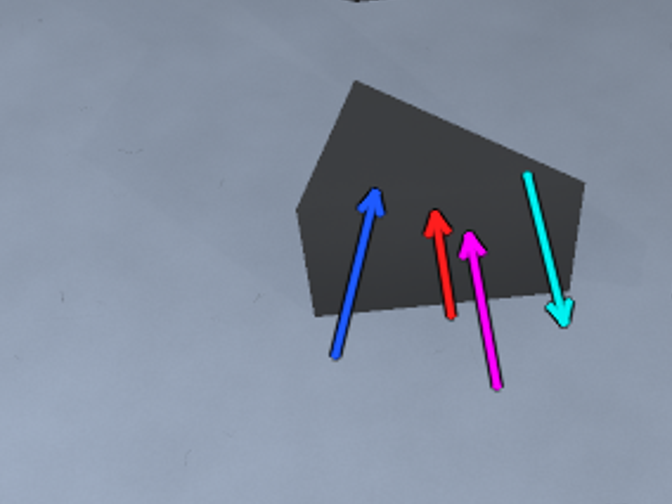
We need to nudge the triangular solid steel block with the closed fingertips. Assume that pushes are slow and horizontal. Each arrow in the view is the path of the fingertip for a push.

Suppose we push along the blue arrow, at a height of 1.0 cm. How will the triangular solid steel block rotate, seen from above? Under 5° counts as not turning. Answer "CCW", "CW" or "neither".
CW
